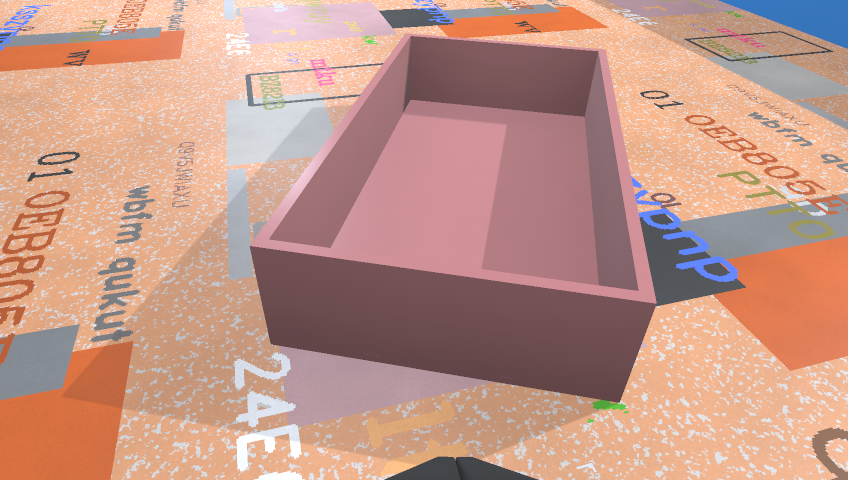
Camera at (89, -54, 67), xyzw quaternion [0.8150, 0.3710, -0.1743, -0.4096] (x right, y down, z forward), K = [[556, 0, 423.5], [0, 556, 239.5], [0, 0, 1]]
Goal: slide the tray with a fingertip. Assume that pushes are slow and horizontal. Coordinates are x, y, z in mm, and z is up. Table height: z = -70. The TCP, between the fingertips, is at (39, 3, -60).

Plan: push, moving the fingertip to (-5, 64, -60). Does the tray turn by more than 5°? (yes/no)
no

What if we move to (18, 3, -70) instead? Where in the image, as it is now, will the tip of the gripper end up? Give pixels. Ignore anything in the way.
(399, 433)

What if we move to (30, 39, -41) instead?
(526, 324)
